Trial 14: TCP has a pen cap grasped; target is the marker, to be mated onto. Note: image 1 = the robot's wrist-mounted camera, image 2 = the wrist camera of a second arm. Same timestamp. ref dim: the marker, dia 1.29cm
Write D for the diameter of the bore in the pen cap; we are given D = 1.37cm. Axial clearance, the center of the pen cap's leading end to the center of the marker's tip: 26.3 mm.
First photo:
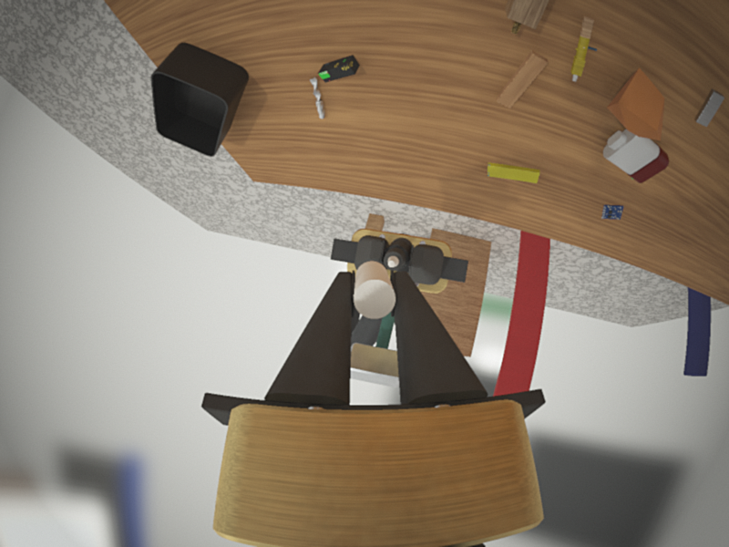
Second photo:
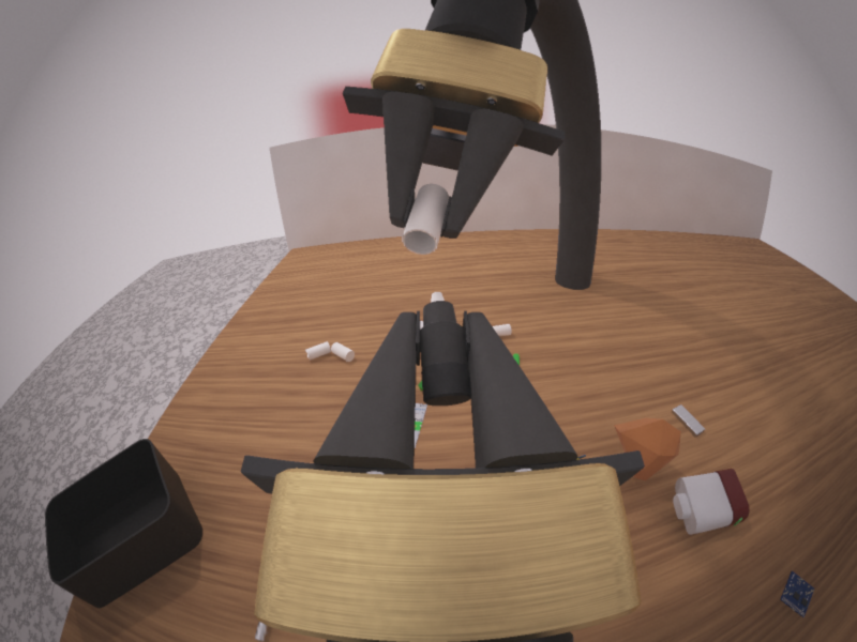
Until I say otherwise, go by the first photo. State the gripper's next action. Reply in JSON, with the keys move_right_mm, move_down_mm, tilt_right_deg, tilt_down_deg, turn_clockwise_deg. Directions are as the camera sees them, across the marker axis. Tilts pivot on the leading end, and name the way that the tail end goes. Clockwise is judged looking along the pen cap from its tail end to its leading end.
{"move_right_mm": 5.0, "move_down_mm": 0.0, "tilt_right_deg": -16, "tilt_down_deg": 3, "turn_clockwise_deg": 0}
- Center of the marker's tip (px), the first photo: (391, 264)
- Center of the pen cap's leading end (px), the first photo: (371, 276)
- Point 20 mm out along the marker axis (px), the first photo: (384, 274)
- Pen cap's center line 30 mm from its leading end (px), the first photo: (374, 296)
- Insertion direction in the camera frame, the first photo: [0.26, -0.28, 0.92]
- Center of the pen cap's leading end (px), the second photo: (419, 242)
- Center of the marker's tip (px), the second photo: (436, 294)
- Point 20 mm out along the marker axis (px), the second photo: (432, 254)
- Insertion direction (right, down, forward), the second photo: [0.08, 0.89, -0.45]
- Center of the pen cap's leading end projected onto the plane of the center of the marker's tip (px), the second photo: (424, 294)
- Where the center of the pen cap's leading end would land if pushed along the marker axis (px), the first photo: (382, 263)
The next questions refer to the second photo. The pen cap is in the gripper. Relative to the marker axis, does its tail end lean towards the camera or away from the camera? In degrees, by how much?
Away, 6 degrees
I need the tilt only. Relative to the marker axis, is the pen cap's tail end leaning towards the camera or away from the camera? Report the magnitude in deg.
Away, 6 degrees
